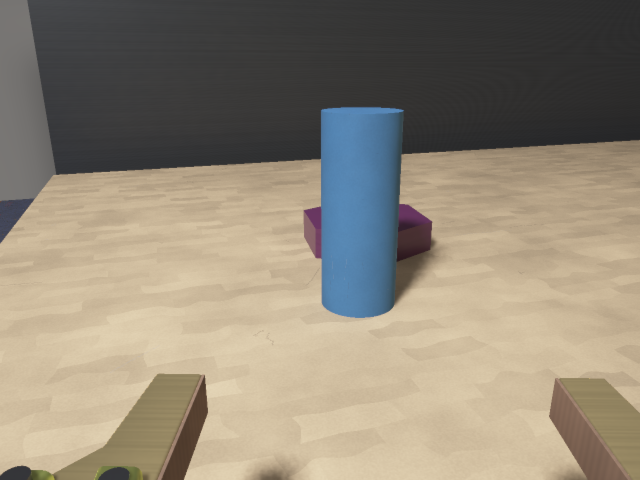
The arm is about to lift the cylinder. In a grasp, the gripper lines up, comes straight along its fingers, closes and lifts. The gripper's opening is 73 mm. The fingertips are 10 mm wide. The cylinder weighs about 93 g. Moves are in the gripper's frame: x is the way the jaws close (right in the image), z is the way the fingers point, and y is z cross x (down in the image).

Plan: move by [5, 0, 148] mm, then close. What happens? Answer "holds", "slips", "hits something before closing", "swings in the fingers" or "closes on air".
holds

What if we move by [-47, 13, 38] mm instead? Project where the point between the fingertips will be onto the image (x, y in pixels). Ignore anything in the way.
[203, 353]

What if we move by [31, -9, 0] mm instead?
[529, 357]

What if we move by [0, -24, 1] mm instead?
[381, 291]

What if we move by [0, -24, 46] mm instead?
[367, 225]

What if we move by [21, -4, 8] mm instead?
[470, 358]

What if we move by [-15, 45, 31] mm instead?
[314, 462]

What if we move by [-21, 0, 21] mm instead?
[287, 344]

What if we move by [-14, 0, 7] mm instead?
[314, 375]
